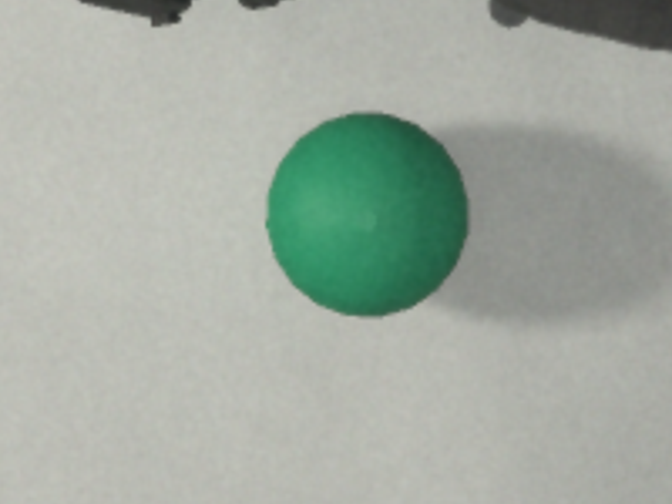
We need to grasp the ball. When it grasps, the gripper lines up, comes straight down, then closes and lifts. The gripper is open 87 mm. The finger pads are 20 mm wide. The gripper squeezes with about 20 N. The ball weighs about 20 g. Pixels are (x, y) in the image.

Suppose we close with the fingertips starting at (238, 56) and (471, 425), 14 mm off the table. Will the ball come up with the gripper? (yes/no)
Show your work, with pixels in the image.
Way in: clear.
The fingers overlap it by 26 mm from their tips.
Width at the pads: 39 mm
Once gripped, the pads press on it head-on.
Weight: about 20 g
Center of mass: (367, 214), 5 mm horizontally from the middle of where it's gripped
The pads can hold that.
Answer: yes
